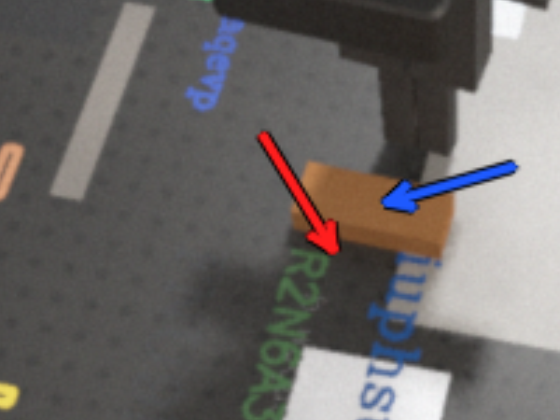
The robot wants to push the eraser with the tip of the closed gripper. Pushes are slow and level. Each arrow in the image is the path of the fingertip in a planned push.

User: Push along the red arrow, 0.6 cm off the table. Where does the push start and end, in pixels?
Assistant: From [263, 136] to [332, 248]

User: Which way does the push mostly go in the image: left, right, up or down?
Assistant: down

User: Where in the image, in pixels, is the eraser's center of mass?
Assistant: [374, 210]

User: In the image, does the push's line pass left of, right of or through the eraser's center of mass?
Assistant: Left of it

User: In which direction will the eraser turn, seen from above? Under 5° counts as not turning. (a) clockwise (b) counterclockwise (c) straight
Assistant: b
